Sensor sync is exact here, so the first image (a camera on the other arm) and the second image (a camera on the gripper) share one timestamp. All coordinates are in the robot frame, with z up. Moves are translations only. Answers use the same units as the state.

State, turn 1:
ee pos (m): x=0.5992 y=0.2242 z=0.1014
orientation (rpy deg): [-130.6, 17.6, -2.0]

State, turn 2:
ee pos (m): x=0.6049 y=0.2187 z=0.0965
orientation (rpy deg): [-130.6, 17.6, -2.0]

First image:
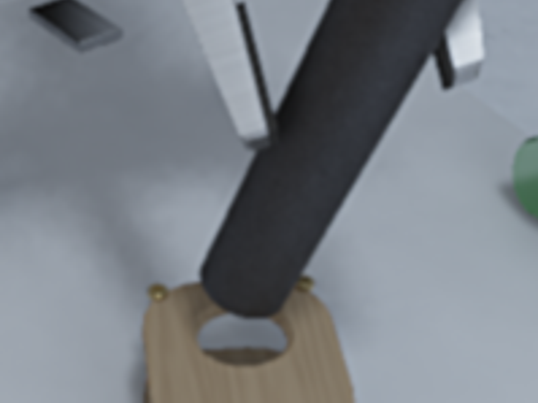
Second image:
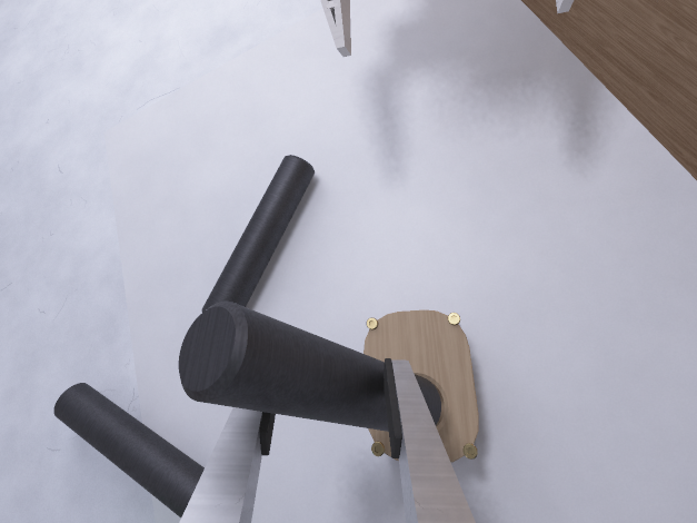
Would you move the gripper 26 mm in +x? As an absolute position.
x=0.6309 y=0.2187 z=0.0965
